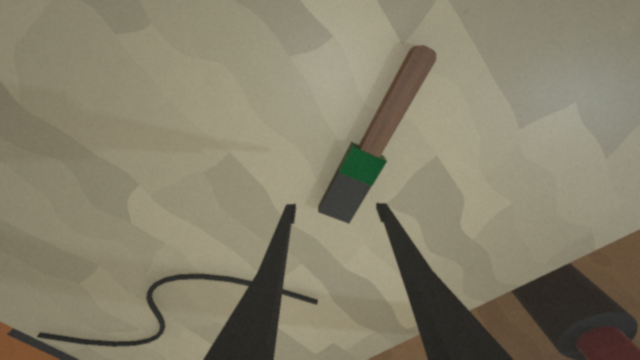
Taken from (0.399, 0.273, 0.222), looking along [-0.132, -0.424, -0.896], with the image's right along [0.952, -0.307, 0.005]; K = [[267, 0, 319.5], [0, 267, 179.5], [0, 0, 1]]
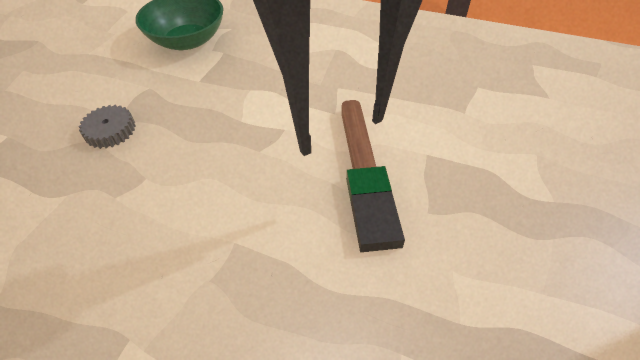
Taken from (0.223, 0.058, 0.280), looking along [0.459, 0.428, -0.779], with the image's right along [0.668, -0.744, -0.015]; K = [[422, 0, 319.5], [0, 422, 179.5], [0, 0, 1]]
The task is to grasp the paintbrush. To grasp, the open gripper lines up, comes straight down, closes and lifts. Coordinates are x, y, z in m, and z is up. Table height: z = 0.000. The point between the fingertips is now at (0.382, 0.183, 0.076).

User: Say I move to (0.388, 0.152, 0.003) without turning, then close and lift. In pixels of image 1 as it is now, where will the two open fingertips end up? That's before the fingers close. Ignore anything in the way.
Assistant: (319, 189) and (374, 189)

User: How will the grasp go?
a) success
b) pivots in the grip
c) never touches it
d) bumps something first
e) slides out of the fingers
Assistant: a

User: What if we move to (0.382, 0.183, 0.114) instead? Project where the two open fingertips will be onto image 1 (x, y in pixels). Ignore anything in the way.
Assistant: (290, 245) and (390, 244)

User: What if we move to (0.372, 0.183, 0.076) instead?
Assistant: (282, 210) and (360, 209)

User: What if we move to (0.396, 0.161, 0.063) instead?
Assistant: (326, 217) and (398, 216)

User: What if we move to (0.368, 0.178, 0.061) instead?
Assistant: (281, 206) and (353, 205)

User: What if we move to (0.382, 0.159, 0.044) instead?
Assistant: (309, 209) and (374, 209)

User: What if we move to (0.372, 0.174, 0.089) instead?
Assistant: (284, 234) and (366, 233)

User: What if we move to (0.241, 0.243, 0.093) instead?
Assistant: (19, 203) and (110, 201)
